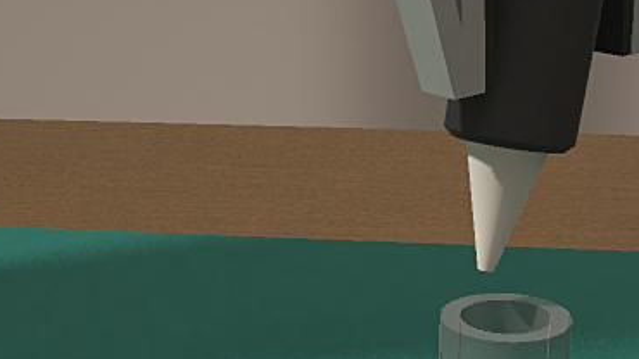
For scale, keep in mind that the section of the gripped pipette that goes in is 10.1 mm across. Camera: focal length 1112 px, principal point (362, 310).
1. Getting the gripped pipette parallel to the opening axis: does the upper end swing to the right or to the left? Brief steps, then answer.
Leading end at (485, 269)
30 mm back along its center line: (528, 21)
If it were straight, that would be at (495, 20)
The difference has a component of 33.2 px to the right
At about 8.75 px/mm, that's 33.2 / 8.75 = 3.8 mm
Its upper end leans asin(3.8 / 30) = 7° that way, so its leading end points to the left
So: Left
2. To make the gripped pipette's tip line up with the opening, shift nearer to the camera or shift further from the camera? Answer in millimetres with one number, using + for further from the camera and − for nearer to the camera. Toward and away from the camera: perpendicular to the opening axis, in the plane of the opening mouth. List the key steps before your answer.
Leading end at (485, 269), opening at (505, 316)
Gap along the axis ≈ 4.6 mm
Pushed straight in, it lands at (484, 304)
Its miss has a component of 10.9 px further from the camera
Scale that way ≈ 2.97 px/mm
Offset = 10.9 / 2.97 = 3.7 mm
So: -3.7
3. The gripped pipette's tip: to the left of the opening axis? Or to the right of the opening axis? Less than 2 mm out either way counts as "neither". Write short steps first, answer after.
Leading end at (485, 269), opening at (505, 316)
Gap along the axis ≈ 4.6 mm
Pushed straight in, it lands at (484, 304)
Its miss has a component of 21.8 px to the left
Scale that way ≈ 8.16 px/mm
Offset = 21.8 / 8.16 = 2.7 mm
So: Left
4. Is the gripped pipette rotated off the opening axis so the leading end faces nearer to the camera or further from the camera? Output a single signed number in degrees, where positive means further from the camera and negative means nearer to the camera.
-8
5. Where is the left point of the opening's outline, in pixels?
(460, 314)
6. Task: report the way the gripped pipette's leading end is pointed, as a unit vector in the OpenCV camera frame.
[-0.14, 0.96, 0.25]
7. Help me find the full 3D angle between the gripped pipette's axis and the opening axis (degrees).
11°
